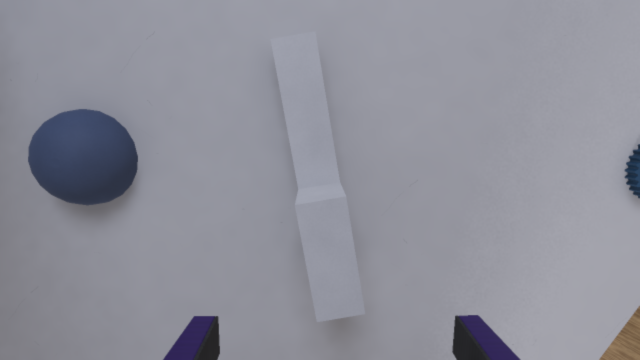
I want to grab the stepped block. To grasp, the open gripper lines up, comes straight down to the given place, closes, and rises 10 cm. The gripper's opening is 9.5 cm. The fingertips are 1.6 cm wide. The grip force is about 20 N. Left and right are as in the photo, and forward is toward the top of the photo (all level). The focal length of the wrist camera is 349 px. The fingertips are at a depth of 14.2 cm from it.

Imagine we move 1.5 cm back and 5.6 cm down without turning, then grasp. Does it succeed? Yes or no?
Yes

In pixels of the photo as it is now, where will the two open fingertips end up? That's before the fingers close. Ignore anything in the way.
[246, 300] and [412, 299]
